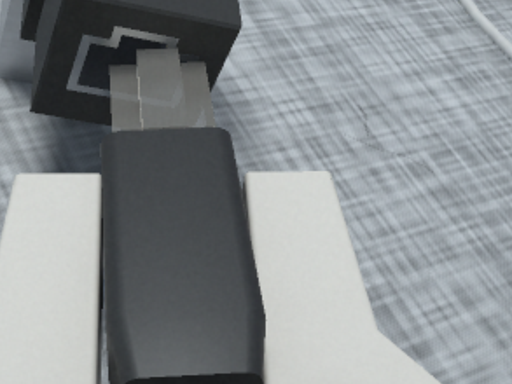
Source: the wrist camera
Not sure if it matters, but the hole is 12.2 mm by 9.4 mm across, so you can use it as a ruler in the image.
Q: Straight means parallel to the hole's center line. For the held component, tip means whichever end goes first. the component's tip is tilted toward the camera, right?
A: no

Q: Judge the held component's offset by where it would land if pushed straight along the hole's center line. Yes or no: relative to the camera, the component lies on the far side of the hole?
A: Yes

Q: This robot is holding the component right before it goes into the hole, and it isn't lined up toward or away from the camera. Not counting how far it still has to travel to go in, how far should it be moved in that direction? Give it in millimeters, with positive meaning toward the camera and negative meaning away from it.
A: +1.2 mm

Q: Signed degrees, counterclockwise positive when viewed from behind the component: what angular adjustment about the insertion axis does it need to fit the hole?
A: -16.0

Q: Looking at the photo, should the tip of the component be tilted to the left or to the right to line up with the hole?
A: To the right.

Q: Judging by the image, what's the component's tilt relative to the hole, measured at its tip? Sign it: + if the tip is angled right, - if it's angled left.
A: -1.9°

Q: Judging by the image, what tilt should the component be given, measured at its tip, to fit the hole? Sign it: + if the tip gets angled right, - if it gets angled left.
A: 1.9°

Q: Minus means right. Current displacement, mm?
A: -3.1 mm
